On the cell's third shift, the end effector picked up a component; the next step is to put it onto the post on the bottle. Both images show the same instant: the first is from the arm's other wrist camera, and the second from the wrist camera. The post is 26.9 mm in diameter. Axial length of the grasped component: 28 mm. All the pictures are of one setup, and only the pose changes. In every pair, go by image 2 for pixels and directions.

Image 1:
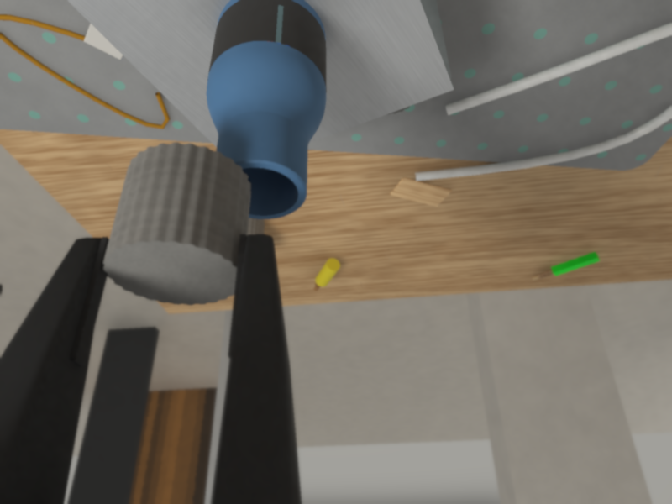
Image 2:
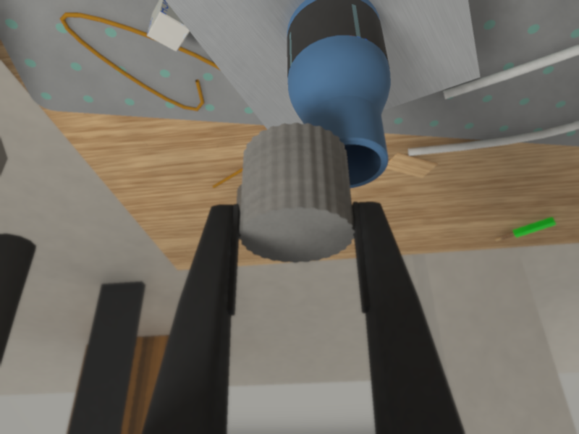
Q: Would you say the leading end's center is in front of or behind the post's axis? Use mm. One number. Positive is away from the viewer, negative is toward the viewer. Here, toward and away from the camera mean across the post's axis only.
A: -9
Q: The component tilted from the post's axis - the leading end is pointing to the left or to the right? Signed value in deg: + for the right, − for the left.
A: 0
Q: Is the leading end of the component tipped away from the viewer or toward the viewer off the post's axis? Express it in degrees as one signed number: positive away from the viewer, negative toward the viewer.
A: 0
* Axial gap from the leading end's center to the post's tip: 2 mm

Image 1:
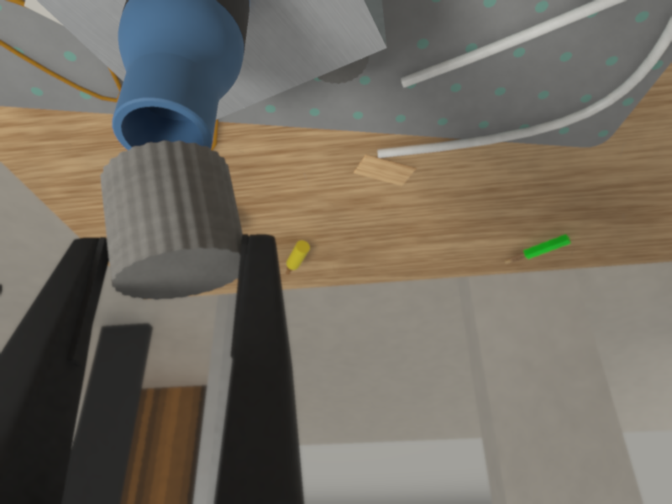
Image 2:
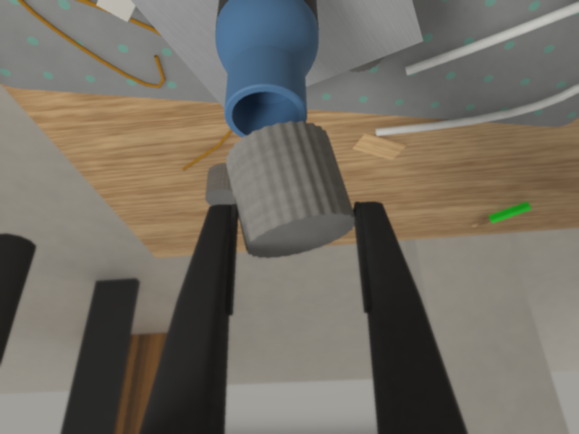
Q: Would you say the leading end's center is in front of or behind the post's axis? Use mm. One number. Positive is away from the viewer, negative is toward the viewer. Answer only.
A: -1
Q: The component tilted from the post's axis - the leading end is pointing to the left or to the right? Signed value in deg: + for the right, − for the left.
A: -14
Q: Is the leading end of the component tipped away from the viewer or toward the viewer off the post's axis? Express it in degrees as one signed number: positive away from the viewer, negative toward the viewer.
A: -10
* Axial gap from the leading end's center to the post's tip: 15 mm
